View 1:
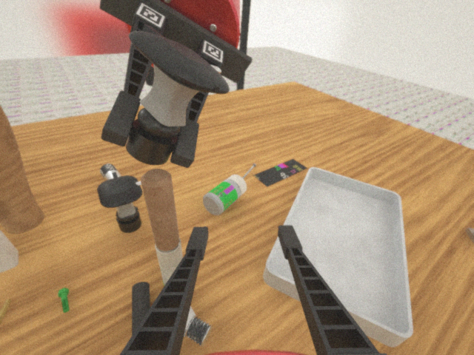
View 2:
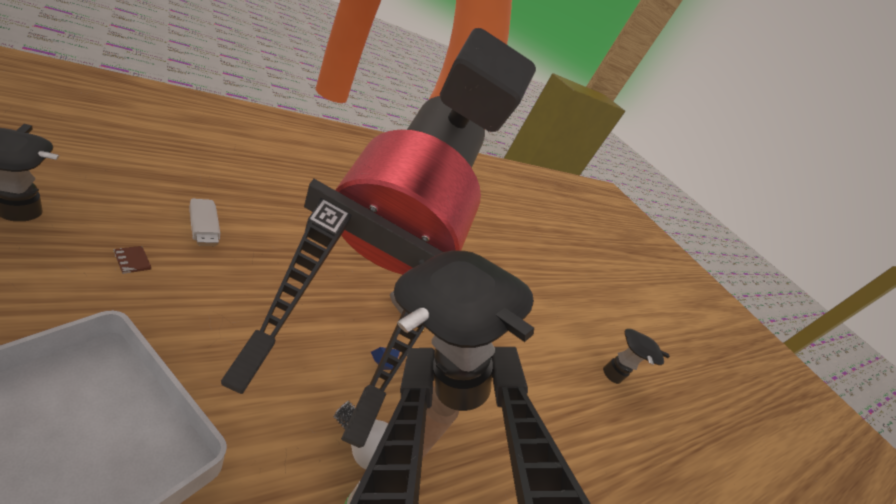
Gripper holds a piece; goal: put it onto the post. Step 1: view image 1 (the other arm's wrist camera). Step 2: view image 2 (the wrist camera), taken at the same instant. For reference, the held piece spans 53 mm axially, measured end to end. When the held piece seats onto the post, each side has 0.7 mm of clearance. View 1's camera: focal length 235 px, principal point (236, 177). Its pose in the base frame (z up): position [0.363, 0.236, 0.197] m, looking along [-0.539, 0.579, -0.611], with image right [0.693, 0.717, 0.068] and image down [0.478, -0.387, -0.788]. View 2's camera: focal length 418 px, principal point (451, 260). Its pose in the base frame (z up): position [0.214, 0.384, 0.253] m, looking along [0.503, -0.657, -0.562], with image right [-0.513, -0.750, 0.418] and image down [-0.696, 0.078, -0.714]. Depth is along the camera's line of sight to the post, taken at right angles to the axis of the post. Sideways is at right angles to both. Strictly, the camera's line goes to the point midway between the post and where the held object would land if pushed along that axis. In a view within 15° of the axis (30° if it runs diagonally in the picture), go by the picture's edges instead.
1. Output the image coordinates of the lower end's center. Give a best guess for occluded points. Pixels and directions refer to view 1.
(147, 151)

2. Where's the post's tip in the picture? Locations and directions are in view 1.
(155, 175)

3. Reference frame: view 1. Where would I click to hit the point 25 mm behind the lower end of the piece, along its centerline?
(164, 110)

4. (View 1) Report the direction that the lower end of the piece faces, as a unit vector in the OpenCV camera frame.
[-0.49, 0.72, 0.49]

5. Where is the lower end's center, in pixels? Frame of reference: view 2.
(462, 386)

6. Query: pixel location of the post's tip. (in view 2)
(442, 401)

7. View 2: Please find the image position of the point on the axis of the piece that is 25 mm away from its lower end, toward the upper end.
(462, 342)

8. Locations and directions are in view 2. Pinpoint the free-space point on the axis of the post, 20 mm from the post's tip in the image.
(464, 374)

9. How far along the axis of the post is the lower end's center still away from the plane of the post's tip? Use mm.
15 mm

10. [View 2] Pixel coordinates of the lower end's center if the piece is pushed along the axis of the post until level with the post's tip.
(447, 405)

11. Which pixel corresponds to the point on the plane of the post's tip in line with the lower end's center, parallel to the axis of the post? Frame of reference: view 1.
(152, 174)

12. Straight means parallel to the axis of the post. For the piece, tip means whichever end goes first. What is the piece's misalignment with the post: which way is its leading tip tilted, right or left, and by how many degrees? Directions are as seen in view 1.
Left, 25 degrees

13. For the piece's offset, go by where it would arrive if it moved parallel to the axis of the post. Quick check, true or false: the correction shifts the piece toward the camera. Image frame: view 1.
True

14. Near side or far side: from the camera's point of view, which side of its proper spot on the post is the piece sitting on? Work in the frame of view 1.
Far side

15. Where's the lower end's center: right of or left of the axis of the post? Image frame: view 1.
left

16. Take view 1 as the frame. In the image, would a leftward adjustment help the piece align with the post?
No
